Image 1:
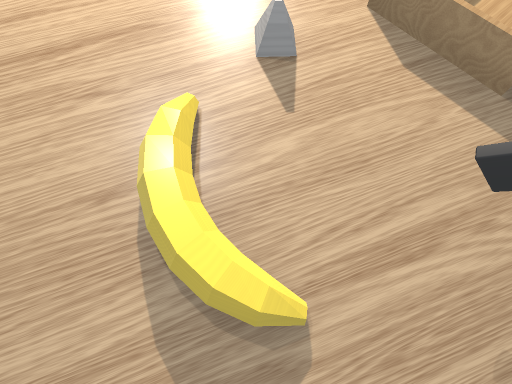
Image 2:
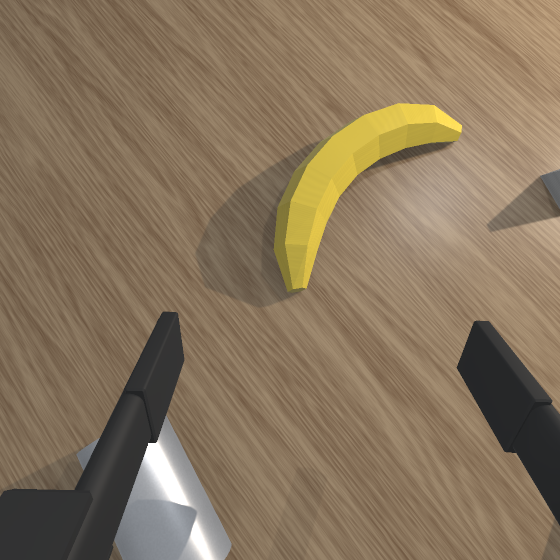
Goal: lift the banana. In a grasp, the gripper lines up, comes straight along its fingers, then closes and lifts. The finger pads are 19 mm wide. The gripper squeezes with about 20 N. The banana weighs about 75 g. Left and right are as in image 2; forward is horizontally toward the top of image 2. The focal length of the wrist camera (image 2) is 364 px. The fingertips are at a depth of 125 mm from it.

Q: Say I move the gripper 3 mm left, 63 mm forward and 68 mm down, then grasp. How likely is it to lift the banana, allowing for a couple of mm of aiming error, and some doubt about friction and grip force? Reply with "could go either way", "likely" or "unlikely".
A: could go either way
